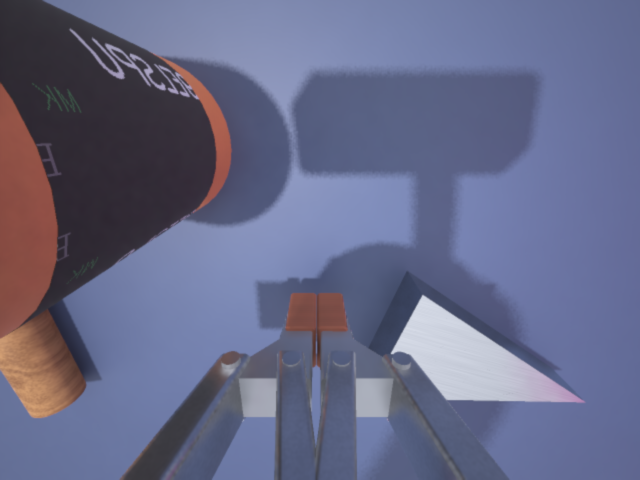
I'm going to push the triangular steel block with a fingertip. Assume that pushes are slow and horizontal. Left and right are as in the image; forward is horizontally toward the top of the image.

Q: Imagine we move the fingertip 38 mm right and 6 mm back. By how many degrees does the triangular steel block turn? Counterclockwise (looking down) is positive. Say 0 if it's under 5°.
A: -9

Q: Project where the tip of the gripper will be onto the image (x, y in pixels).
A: (415, 323)

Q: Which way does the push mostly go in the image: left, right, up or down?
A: right

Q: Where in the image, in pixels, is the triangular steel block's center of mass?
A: (450, 351)

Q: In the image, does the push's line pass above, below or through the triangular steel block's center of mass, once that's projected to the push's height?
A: Above it

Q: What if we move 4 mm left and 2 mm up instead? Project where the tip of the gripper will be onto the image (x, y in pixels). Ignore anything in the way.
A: (305, 314)

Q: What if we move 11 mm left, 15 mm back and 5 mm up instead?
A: (287, 351)
